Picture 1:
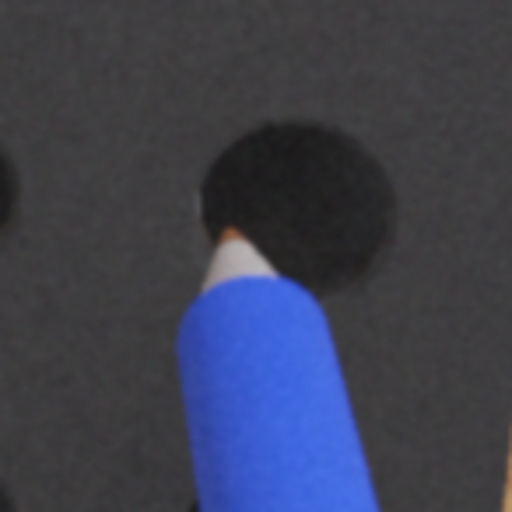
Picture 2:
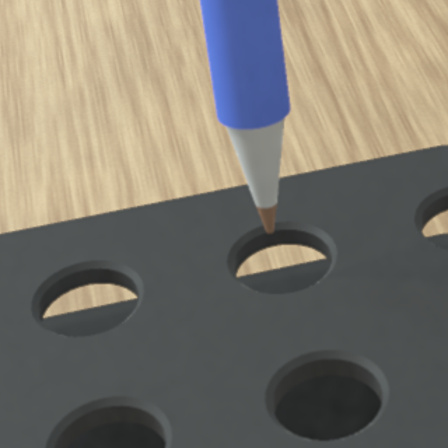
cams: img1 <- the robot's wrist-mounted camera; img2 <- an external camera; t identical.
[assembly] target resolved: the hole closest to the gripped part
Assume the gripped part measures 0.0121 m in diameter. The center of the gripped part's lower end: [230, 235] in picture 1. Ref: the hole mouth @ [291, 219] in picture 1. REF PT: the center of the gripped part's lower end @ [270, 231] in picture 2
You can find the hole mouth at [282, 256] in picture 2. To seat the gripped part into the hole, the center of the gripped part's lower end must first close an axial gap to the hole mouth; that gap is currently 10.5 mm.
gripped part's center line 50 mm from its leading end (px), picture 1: [286, 503]
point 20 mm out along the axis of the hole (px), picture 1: [286, 305]
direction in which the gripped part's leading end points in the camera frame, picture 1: [-0.11, -0.54, 0.84]
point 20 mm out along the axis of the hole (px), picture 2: [271, 166]
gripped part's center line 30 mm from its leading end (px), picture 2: [248, 73]
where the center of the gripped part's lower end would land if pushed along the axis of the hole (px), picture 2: [275, 278]
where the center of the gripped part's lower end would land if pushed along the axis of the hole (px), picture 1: [234, 192]
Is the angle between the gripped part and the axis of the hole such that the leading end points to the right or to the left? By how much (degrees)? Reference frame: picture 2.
right, 1°
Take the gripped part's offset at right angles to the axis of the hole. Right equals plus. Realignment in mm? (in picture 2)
1.5 mm
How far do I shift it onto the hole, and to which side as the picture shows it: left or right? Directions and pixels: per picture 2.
1.5 mm to the right
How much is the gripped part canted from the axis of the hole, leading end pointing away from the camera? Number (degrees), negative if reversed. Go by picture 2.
-7
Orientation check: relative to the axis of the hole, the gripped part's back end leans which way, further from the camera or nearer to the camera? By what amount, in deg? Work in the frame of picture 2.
further, 7°
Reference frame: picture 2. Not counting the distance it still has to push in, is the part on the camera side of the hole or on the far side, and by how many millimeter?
On the camera side, 5.6 mm.
